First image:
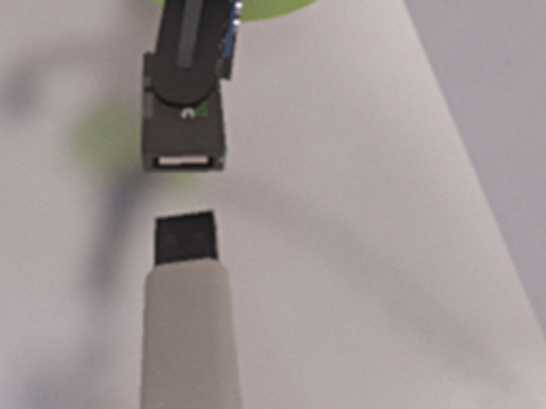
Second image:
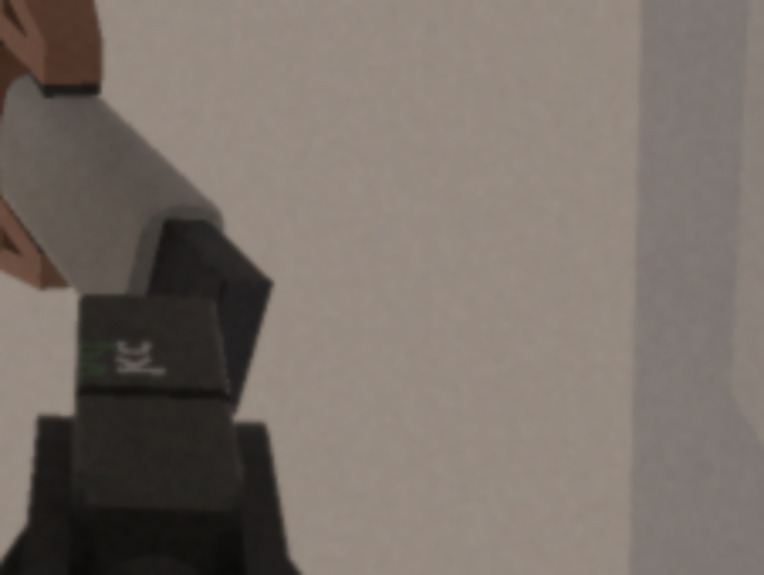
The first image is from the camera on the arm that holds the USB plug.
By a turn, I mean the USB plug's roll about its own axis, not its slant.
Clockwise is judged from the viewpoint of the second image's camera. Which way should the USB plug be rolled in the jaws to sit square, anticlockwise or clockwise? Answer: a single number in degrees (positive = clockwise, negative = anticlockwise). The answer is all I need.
-11
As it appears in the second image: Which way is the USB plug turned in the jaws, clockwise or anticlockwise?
clockwise
